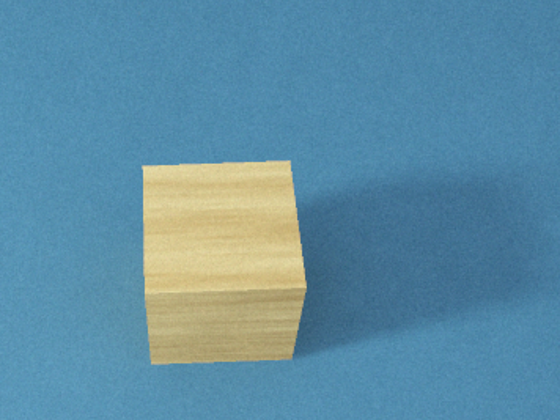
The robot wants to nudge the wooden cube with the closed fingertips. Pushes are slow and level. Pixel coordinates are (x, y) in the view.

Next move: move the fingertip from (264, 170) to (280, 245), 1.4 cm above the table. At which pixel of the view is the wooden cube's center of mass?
(218, 264)

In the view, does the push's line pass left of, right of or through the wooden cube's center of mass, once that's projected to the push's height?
Right of it

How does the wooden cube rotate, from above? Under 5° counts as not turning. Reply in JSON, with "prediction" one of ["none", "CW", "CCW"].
{"prediction": "CW"}
